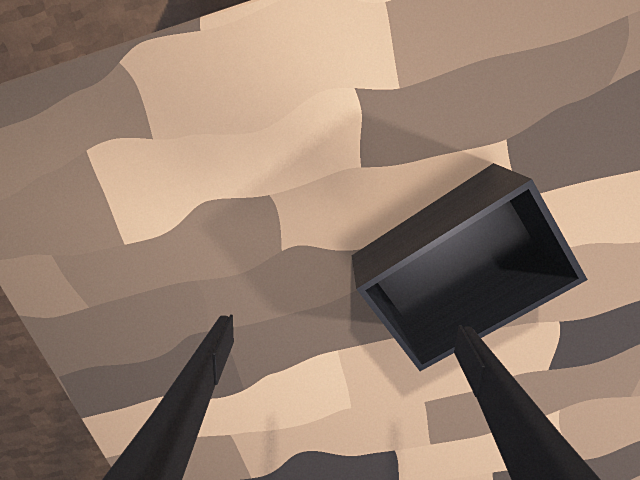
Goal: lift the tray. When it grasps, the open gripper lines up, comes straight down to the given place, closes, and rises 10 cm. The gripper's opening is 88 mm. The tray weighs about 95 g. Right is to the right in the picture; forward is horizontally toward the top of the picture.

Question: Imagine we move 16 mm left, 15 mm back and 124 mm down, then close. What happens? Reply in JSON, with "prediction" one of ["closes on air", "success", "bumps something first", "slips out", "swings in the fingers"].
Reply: {"prediction": "bumps something first"}

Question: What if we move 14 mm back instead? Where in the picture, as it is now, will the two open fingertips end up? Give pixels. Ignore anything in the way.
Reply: (237, 358) and (452, 368)

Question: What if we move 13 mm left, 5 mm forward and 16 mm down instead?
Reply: (210, 296) and (414, 305)
